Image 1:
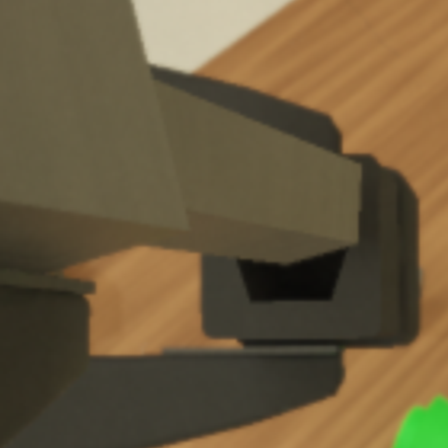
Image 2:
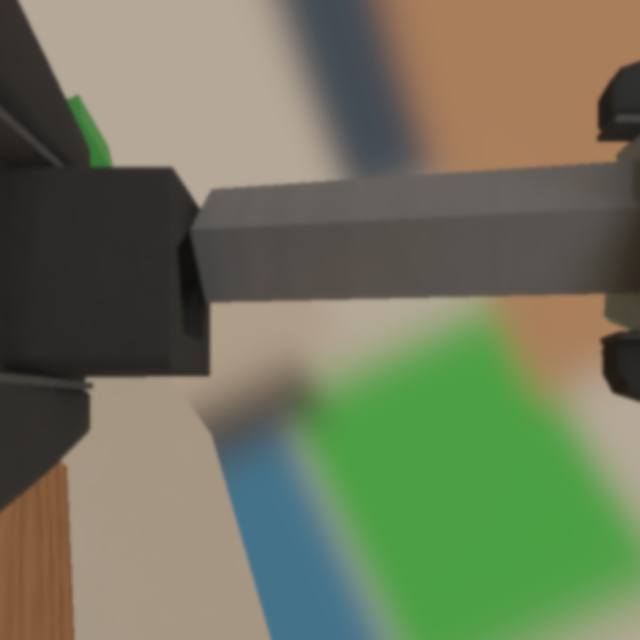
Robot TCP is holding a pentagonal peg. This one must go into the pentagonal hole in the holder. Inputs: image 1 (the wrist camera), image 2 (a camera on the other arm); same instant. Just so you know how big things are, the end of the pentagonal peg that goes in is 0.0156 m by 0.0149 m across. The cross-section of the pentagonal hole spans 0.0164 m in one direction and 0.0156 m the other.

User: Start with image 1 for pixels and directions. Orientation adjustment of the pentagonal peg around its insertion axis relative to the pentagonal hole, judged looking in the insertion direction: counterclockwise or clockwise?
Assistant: clockwise

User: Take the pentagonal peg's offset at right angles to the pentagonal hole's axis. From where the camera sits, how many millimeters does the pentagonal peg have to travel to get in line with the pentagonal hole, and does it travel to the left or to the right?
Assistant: 3 mm, to the left

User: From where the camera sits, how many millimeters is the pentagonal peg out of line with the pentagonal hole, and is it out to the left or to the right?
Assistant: 3 mm, to the right

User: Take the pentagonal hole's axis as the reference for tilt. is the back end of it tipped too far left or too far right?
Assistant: left

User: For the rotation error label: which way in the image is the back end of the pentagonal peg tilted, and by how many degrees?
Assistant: Left, 12°

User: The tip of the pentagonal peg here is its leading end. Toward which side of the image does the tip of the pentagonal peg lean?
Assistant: Right

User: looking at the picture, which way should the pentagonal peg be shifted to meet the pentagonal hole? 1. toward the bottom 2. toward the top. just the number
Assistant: 1

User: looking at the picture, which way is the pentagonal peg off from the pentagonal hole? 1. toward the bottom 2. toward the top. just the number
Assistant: 2

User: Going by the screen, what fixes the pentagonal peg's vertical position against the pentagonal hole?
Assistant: Bring it lower
